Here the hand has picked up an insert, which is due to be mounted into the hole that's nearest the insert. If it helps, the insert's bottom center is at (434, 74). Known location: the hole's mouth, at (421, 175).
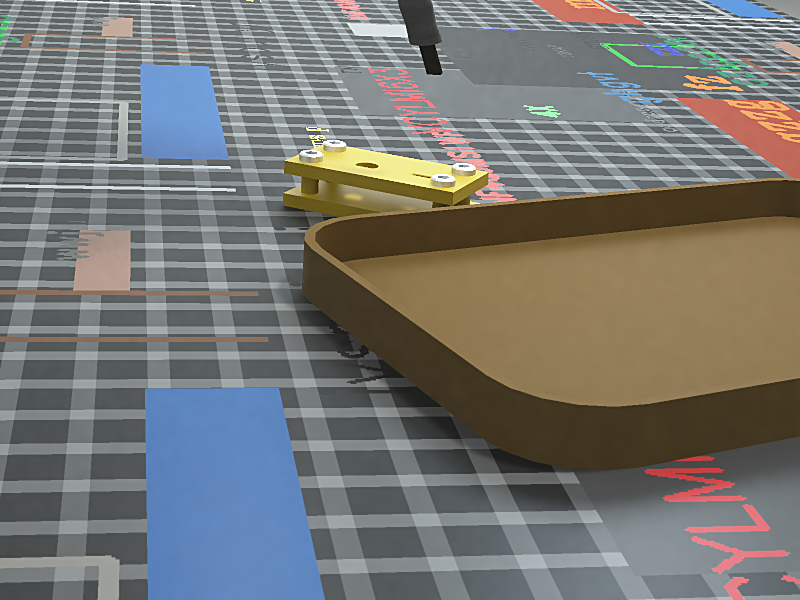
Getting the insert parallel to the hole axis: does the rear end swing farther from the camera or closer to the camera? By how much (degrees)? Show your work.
If it were straight, the insert would be seen about 79° from end-on
It's seen about 70° from end-on
Its rear end leans 79 - 70 = 9° closer to the camera, so its bottom points farther from the camera
Answer: farther, 9°
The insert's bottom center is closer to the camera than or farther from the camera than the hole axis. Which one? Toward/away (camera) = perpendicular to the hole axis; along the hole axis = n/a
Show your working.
Bottom at (434, 74), hole at (421, 175)
Gap along the axis ≈ 28.0 mm
Pushed straight in, it lands at (427, 173)
Its miss has a component of 3.0 px farther from the camera
Scale that way ≈ 0.94 px/mm
Offset = 3.0 / 0.94 = 3.2 mm
Answer: farther
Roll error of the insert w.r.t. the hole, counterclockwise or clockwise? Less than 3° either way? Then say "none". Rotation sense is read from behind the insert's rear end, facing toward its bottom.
clockwise
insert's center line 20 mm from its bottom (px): (415, 5)
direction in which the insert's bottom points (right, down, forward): [0.27, 0.85, 0.46]
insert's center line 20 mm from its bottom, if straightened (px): (440, 0)
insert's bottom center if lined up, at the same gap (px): (429, 76)
